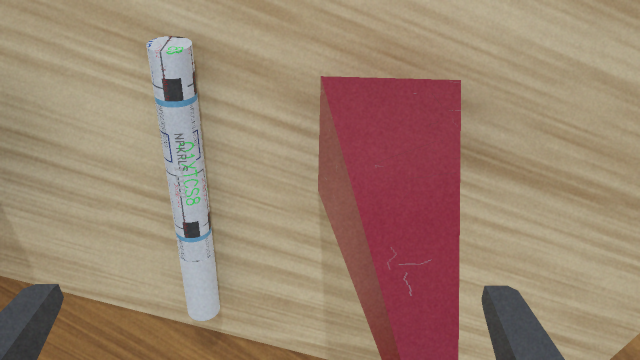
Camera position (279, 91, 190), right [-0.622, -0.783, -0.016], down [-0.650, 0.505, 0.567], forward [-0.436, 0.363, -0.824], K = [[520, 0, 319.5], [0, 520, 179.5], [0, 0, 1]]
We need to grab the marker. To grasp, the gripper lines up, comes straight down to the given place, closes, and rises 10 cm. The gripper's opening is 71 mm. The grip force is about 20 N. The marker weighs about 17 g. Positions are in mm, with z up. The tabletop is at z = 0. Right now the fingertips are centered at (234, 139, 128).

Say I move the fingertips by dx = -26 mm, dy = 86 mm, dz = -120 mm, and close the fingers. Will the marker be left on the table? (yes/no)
no

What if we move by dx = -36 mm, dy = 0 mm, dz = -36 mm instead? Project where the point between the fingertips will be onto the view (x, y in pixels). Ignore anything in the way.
(377, 266)

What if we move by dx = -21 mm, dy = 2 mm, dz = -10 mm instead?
(337, 316)
